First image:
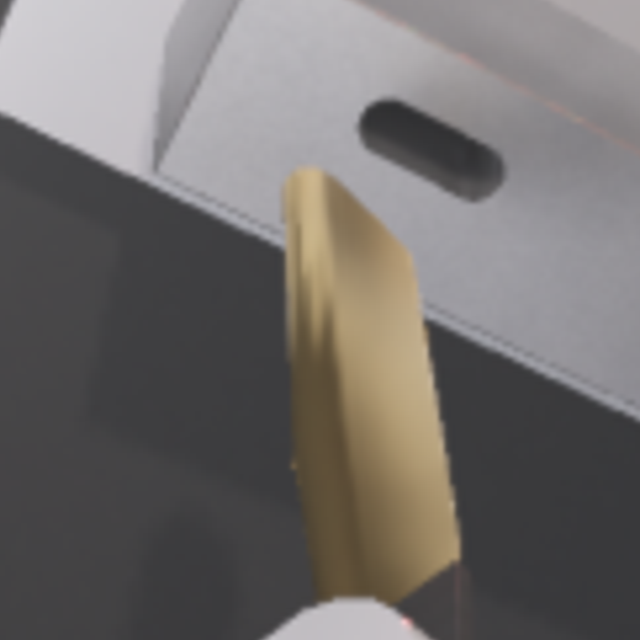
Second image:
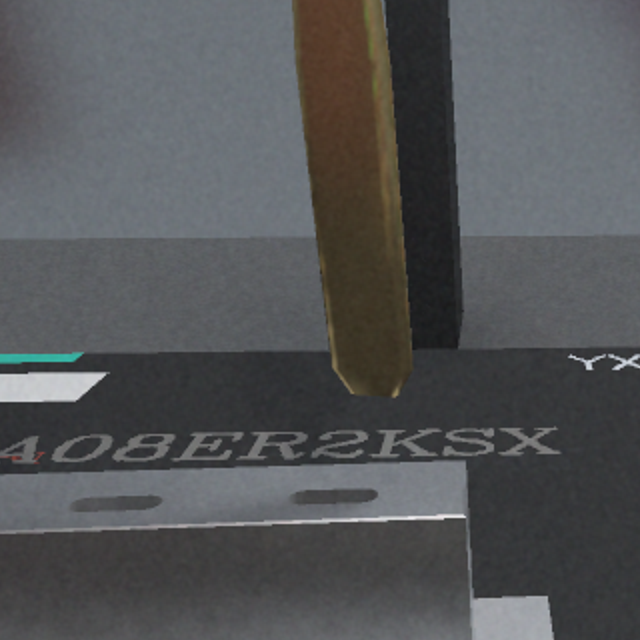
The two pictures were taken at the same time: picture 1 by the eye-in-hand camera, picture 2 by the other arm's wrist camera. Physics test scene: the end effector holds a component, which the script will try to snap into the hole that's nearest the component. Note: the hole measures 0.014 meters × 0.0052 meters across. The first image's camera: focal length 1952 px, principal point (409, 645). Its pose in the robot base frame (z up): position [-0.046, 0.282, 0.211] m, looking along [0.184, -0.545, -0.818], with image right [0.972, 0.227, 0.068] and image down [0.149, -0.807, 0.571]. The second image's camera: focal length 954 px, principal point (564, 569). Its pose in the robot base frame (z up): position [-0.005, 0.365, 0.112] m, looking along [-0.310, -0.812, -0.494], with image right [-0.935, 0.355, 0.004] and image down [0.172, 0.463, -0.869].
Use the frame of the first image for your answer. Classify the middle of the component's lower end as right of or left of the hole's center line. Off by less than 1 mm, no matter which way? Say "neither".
Left
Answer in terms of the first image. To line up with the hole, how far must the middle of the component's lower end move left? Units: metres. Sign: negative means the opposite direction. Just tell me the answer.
-0.0077
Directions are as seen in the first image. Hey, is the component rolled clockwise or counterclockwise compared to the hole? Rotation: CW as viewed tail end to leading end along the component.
Clockwise
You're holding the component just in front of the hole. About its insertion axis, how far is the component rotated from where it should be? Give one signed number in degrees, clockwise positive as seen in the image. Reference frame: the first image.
+17.0°
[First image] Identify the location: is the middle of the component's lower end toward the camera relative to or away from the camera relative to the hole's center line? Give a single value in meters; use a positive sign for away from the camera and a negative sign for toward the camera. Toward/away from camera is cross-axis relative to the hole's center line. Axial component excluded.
-0.0025
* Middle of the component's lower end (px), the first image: (347, 209)
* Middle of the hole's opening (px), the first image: (432, 150)
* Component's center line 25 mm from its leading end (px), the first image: (362, 351)
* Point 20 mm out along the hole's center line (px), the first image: (451, 244)
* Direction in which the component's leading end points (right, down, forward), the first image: [-0.07, -0.57, 0.82]
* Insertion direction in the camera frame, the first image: [-0.07, -0.57, 0.82]
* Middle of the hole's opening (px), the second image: (333, 496)
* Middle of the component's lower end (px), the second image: (374, 393)
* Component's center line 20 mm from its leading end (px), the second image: (361, 257)
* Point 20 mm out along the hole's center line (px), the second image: (317, 372)
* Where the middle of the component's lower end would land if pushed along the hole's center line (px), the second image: (384, 487)
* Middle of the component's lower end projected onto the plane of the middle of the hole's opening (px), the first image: (339, 137)
